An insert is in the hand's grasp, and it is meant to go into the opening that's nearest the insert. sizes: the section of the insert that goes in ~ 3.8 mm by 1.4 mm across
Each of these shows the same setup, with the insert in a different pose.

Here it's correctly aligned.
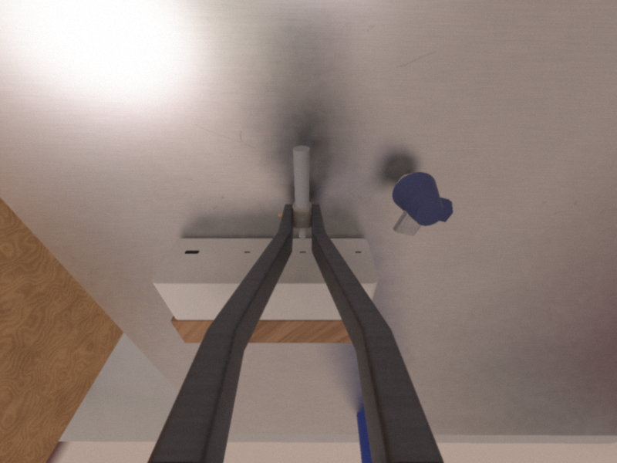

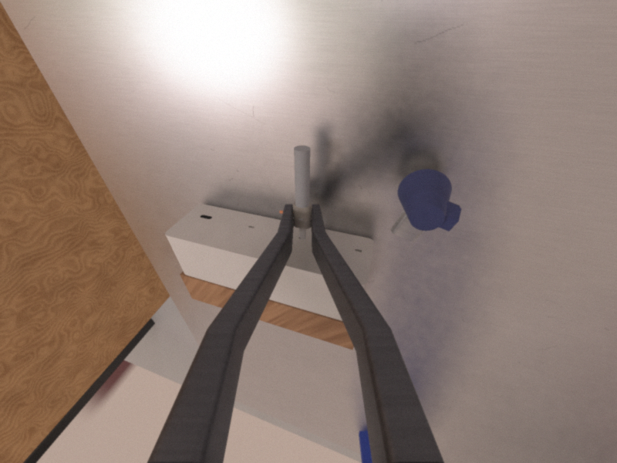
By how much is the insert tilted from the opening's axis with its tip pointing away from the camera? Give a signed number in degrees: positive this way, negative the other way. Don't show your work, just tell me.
0
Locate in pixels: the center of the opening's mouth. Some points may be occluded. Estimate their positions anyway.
(301, 238)
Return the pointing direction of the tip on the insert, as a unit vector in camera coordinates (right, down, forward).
[-0.01, 0.78, 0.62]

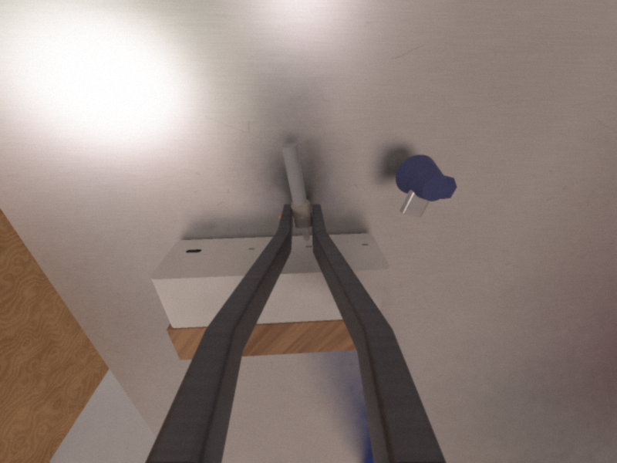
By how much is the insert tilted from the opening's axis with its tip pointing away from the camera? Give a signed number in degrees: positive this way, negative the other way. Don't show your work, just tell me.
2
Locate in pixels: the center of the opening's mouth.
(309, 246)
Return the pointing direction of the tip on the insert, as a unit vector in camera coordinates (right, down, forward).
[0.15, 0.84, 0.52]

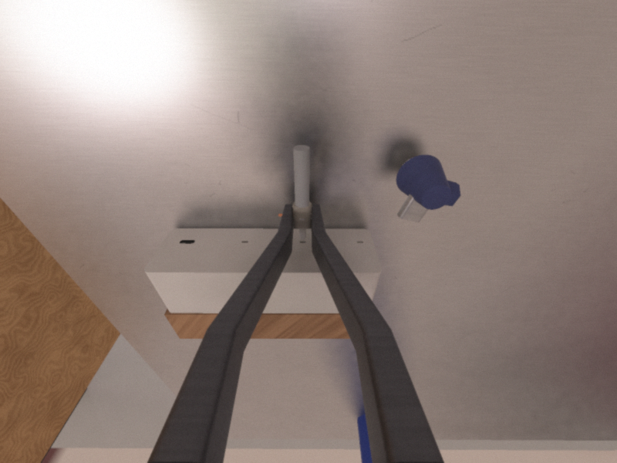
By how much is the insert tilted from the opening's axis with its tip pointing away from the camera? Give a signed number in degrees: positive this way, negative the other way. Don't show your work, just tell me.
0
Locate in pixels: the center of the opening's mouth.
(302, 242)
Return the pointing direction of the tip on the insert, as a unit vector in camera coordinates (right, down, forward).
[0.00, 0.79, 0.61]

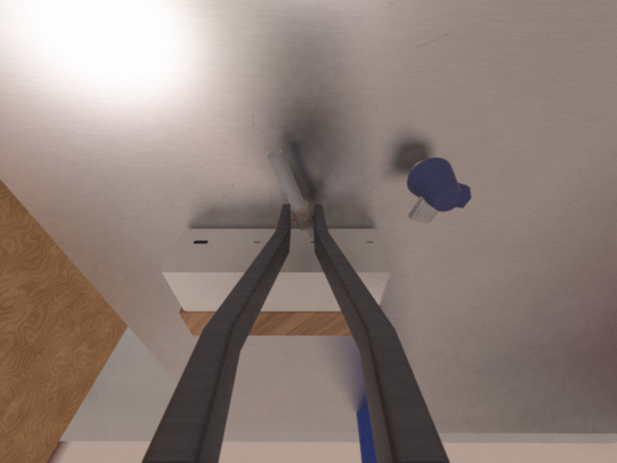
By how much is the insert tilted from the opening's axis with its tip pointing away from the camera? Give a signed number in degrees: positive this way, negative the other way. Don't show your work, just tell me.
1
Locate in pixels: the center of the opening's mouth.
(313, 242)
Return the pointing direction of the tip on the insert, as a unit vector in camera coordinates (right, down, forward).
[0.33, 0.73, 0.60]

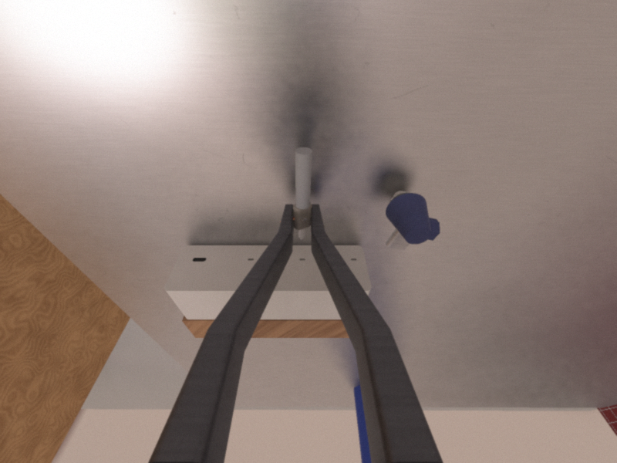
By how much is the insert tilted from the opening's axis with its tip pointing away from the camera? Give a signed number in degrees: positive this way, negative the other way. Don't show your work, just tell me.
-2
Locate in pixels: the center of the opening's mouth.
(302, 259)
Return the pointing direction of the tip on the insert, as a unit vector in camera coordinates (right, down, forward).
[-0.03, 0.75, 0.66]

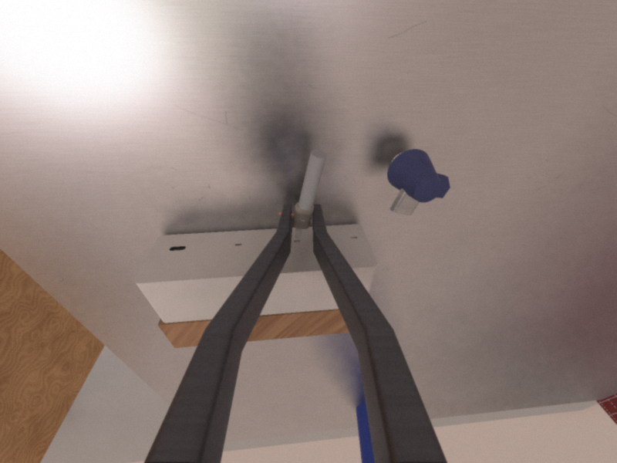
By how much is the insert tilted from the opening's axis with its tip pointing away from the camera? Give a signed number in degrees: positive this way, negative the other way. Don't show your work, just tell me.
5
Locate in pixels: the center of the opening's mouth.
(297, 241)
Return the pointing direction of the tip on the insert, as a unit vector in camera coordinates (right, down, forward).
[-0.20, 0.71, 0.67]

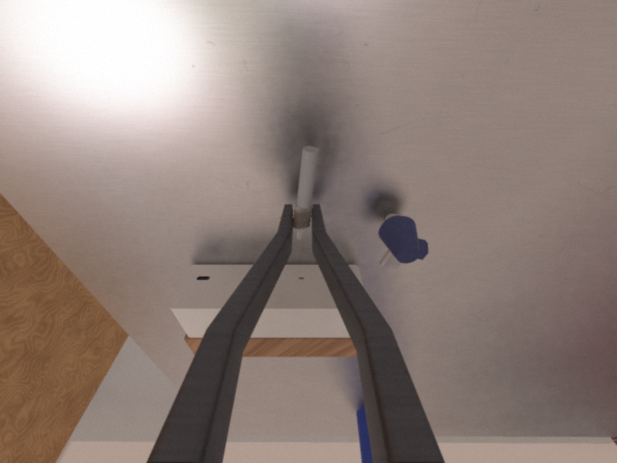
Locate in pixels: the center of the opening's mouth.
(301, 278)
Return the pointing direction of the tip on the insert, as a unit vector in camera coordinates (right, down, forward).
[-0.11, 0.78, 0.62]
